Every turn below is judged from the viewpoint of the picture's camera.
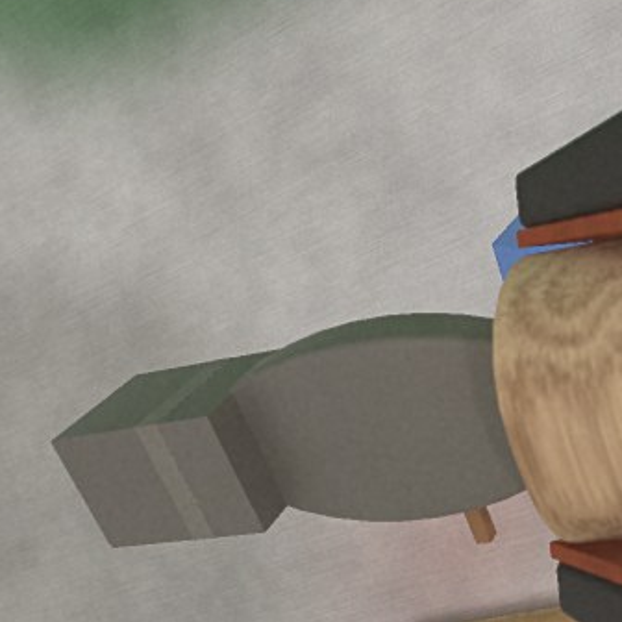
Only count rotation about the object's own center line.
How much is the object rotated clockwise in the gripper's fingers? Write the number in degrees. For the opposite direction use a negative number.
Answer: -22.4
